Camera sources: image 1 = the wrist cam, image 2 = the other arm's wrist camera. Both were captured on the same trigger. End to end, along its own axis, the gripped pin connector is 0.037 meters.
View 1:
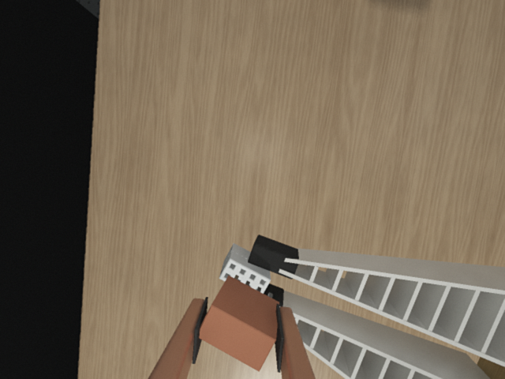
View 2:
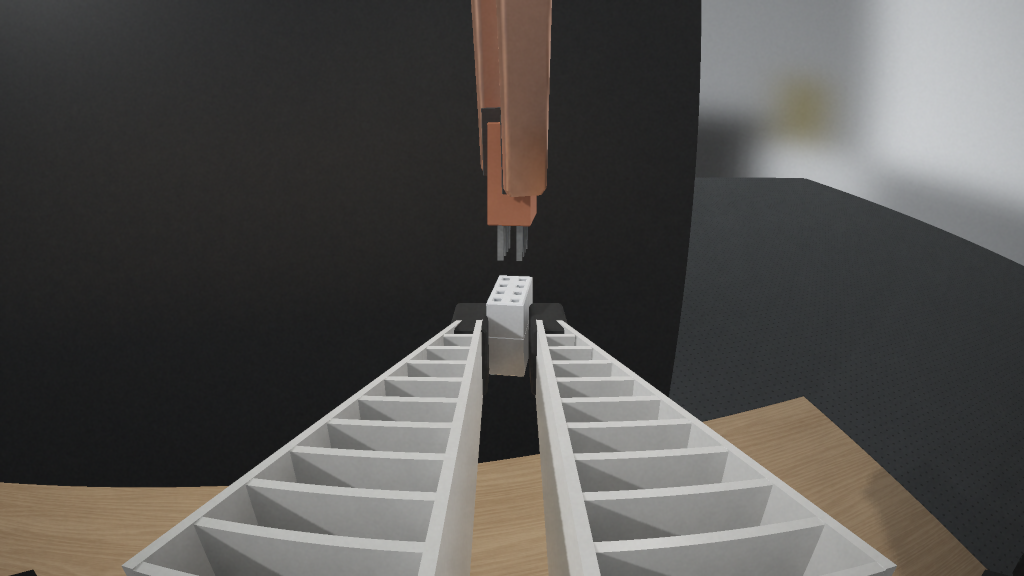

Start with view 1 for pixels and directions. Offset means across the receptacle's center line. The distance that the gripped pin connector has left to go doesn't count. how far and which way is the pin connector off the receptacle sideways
2.8 mm right
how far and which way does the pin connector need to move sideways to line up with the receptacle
2.8 mm left
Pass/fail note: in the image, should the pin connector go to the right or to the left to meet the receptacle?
To the left
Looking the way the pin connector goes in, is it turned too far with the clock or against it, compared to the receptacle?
Against it
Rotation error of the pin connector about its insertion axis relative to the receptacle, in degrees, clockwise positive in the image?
-2
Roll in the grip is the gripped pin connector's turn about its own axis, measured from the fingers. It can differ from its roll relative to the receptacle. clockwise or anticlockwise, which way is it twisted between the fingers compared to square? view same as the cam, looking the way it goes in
clockwise
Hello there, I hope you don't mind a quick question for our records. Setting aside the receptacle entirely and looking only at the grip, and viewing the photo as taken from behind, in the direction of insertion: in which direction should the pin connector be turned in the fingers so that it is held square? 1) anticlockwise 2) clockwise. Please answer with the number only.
1
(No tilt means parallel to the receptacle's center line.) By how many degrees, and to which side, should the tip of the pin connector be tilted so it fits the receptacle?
6° to the left
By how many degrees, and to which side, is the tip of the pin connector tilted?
6° to the right
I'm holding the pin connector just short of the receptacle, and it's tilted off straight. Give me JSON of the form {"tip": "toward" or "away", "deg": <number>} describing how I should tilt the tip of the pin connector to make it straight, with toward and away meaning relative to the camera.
{"tip": "toward", "deg": 3}
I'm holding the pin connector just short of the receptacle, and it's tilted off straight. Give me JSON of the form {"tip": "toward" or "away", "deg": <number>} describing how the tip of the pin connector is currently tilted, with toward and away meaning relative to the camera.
{"tip": "away", "deg": 3}
